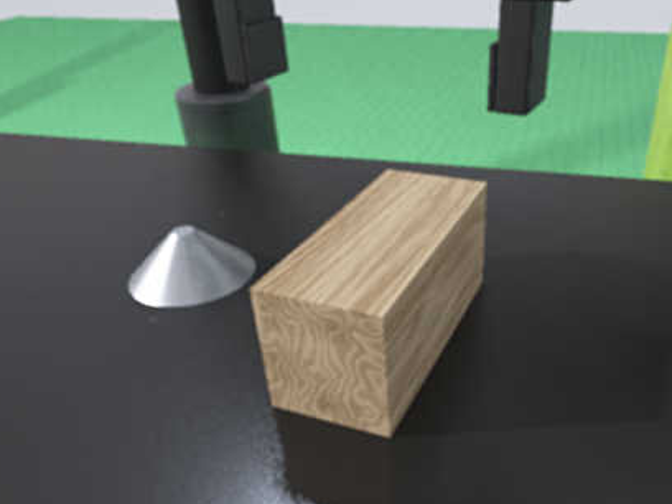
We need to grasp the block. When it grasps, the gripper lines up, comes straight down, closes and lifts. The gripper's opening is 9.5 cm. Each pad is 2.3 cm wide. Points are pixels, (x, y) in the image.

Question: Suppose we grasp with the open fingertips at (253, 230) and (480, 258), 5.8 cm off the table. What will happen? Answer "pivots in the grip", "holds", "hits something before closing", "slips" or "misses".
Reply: misses
